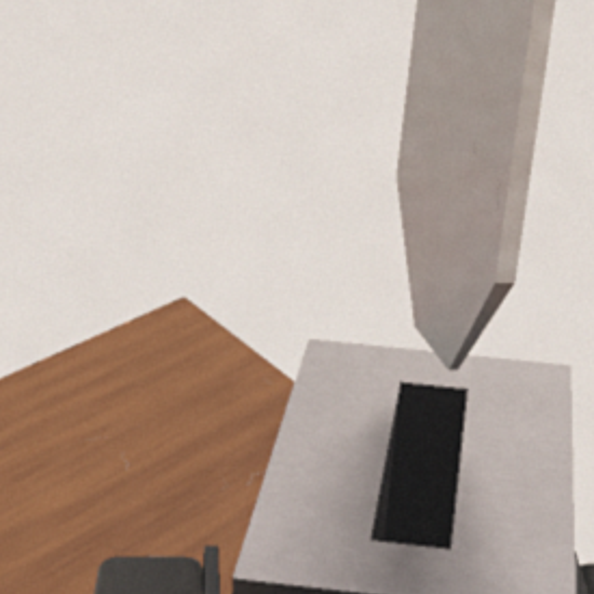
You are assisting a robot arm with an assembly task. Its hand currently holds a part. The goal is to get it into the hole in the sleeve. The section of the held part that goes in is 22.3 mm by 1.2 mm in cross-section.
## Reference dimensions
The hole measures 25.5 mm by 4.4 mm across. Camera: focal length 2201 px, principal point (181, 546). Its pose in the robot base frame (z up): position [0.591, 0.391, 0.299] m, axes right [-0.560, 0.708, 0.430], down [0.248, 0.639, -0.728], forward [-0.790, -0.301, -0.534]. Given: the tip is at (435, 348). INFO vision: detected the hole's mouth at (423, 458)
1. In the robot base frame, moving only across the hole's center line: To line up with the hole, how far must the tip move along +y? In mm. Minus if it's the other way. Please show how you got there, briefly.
Move right ≈ 0.0 mm, along [-0.45, 0.80, 0.40]
Move to the far side ≈ -11.8 mm, along [-0.89, -0.43, -0.13]
y: 0.0 × 0.8 + -11.8 × -0.43 = 5.1 mm
Final answer: 5.1
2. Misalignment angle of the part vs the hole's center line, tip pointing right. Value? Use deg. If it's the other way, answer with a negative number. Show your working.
Tip at (435, 348)
20 mm back along its center line: (476, 30)
If it were straight, that would be at (469, 29)
The difference has a component of 7.0 px right
At about 16.93 px/mm, that's 7.0 / 16.93 = 0.4 mm
Its rear end leans asin(0.4 / 20) = 1° that way, so its tip points left
Final answer: -1
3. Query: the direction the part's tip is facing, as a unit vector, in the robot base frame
[-0.06, 0.40, -0.91]
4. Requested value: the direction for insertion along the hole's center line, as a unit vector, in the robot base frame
[-0.07, 0.42, -0.91]
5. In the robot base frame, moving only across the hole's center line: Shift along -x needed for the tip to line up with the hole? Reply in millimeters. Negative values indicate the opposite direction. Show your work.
Move right ≈ 0.0 mm, along [-0.45, 0.80, 0.40]
Move to the far side ≈ -11.8 mm, along [-0.89, -0.43, -0.13]
x: 0.0 × -0.45 + -11.8 × -0.89 = 10.5 mm
Final answer: -10.5
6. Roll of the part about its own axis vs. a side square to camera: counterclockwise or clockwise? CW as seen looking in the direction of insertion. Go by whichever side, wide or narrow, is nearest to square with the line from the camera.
Counterclockwise
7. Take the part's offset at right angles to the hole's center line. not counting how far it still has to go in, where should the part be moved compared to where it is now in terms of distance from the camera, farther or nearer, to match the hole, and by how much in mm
nearer, 11.8 mm
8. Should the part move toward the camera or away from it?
toward
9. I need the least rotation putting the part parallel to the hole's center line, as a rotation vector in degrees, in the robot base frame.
[1, 1, 0]
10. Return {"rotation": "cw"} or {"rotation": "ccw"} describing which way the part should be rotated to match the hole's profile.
{"rotation": "cw"}
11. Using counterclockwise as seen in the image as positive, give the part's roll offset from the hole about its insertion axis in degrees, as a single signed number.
18
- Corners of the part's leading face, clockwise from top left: (414, 326), (423, 326), (457, 370), (448, 370)
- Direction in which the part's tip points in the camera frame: [-0.07, 0.91, 0.42]
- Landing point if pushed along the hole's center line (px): (430, 390)
